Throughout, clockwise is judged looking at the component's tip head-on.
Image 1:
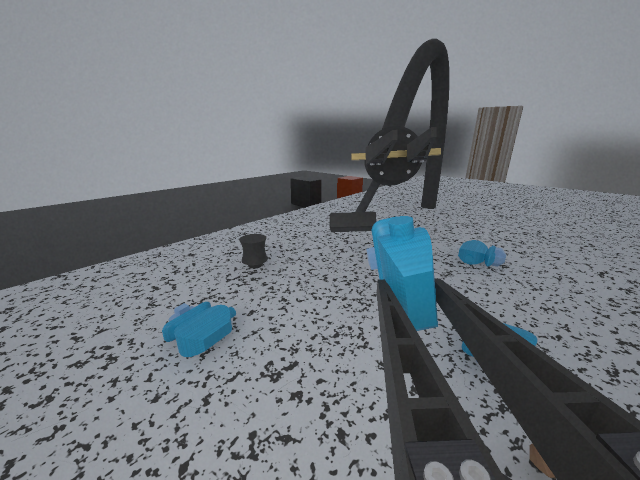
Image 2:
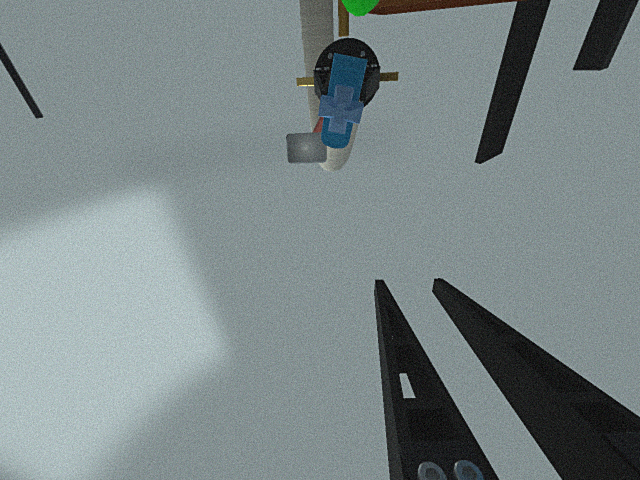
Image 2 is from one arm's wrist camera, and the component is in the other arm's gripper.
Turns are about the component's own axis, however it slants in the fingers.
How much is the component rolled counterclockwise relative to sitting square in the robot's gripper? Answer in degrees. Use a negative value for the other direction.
-13
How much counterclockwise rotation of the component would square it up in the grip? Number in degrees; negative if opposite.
13
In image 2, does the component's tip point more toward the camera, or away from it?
toward
